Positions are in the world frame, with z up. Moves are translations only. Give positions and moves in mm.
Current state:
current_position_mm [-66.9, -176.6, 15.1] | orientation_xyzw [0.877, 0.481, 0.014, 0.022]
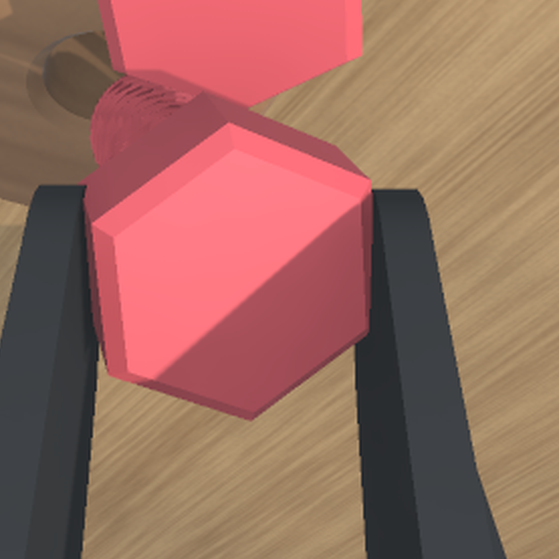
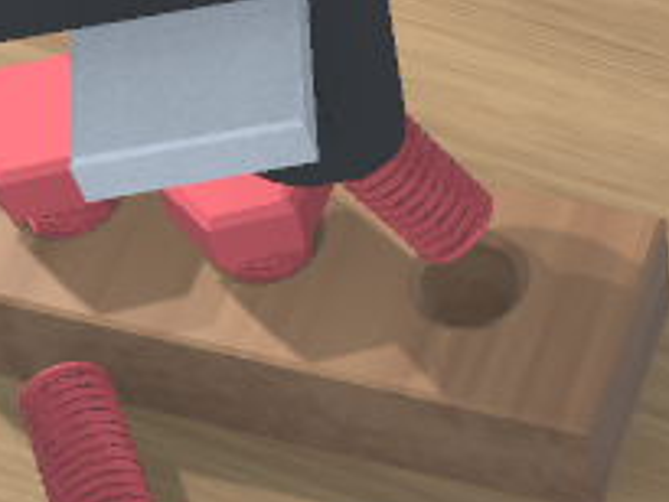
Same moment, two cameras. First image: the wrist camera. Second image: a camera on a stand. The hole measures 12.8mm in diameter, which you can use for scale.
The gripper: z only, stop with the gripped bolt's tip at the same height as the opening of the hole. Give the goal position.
[-66.9, -176.6, 10.0]
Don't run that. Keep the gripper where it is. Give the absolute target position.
[-66.9, -176.6, 15.1]
